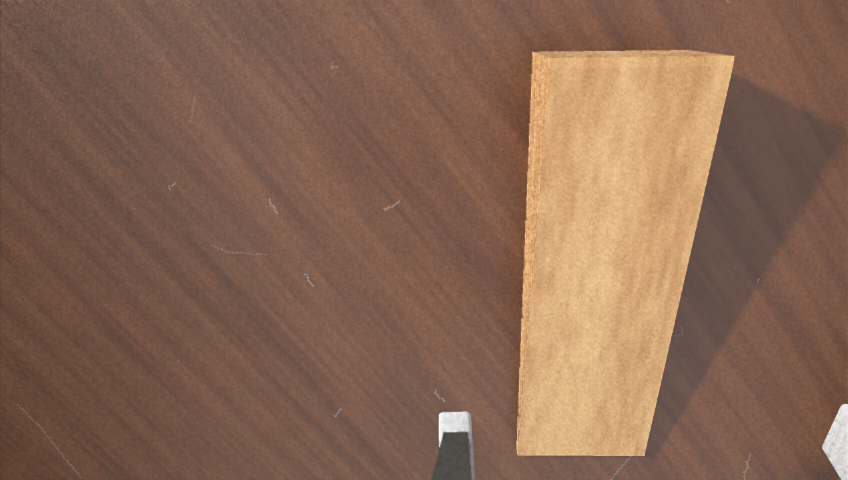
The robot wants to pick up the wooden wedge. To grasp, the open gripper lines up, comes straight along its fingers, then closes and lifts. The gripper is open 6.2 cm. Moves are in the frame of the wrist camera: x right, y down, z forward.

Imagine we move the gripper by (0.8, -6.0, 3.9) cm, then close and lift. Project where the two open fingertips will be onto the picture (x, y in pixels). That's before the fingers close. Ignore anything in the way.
(492, 129) and (759, 120)

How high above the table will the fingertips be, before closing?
1.0 cm

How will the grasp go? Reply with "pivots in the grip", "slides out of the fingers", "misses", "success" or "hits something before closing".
success
